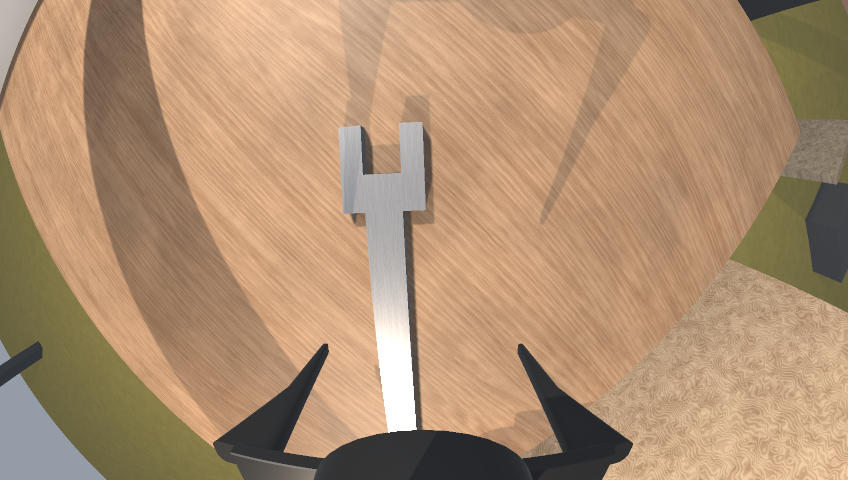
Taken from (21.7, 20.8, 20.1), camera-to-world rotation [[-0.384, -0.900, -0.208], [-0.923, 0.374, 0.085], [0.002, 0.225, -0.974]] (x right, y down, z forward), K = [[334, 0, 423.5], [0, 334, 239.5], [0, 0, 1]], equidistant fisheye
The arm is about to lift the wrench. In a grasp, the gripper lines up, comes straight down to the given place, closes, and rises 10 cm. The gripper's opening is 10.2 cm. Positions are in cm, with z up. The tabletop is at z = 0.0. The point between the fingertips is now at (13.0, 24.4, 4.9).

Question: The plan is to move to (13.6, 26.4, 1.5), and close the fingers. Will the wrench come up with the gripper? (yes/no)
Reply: no

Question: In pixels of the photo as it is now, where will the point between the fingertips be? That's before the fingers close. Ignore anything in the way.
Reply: (389, 324)

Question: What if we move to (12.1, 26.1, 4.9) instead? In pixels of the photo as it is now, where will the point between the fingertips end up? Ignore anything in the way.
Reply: (400, 372)

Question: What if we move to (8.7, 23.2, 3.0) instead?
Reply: (467, 380)

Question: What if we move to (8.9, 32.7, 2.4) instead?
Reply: (337, 410)

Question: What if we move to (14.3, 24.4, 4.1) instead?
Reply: (413, 323)
